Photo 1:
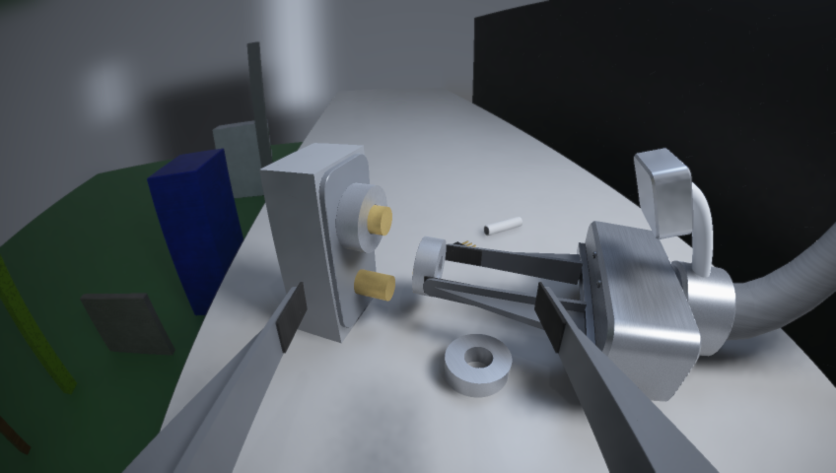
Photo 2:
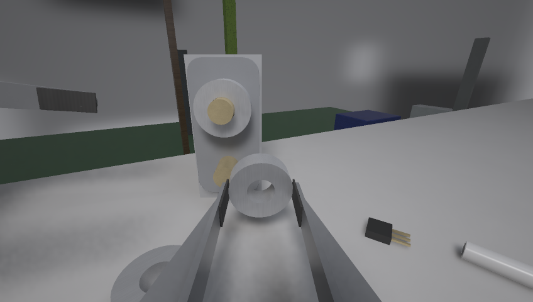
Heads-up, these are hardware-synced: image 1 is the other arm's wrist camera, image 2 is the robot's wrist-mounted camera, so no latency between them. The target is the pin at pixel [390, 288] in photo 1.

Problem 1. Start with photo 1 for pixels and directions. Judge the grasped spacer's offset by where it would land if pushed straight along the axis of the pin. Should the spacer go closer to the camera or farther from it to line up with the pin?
Closer
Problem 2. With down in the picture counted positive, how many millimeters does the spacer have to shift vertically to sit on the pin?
19.8 mm
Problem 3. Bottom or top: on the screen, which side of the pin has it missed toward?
top
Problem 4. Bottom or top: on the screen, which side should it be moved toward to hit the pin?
bottom
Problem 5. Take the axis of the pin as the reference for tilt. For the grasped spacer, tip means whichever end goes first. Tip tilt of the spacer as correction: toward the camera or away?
As correction, the tip should be tilted 5° away from the camera.
